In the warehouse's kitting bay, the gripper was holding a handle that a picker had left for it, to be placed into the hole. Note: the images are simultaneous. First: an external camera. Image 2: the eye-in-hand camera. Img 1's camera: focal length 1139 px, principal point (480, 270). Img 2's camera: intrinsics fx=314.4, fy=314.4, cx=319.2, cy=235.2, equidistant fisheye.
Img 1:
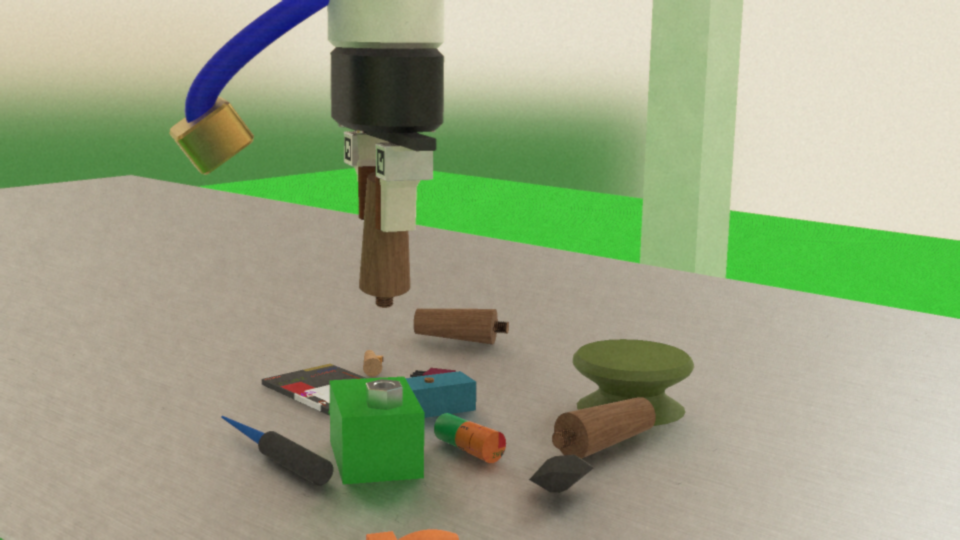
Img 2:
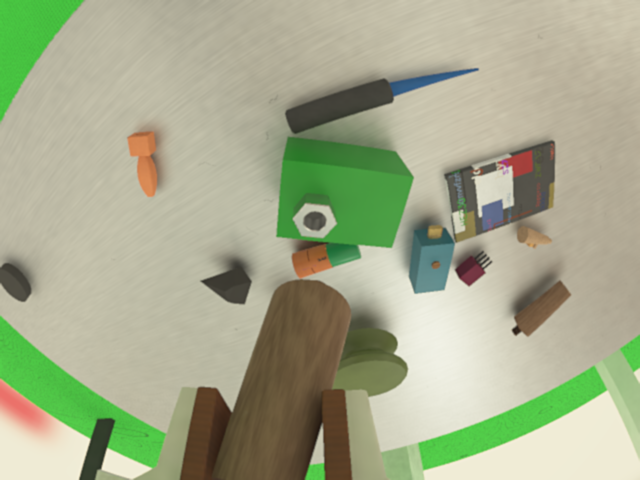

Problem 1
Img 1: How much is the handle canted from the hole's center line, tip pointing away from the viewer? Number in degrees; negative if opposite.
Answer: 13
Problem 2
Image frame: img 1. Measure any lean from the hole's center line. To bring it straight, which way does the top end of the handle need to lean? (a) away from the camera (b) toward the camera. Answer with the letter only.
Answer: a
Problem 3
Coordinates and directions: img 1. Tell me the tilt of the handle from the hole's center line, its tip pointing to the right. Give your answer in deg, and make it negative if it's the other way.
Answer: -1
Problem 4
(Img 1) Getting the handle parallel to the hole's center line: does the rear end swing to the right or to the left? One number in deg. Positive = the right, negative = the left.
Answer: -1
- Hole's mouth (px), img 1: (384, 384)
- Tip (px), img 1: (384, 304)
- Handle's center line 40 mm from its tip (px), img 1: (385, 236)
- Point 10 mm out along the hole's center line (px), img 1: (384, 367)
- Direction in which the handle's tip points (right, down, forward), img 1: [-0.05, 0.91, 0.42]
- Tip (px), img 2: (316, 289)
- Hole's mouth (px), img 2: (314, 221)
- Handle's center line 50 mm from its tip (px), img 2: (278, 413)
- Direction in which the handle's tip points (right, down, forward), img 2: [0.19, -0.53, 0.83]
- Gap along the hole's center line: 45.8 mm
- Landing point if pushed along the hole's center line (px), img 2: (314, 221)
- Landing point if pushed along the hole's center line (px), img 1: (384, 384)
